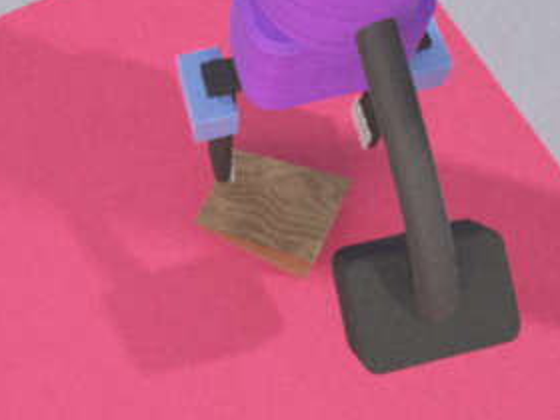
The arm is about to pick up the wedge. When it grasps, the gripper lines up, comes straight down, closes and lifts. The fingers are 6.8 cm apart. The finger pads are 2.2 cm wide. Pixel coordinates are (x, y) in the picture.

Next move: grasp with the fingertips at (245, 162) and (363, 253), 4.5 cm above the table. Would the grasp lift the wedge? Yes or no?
No
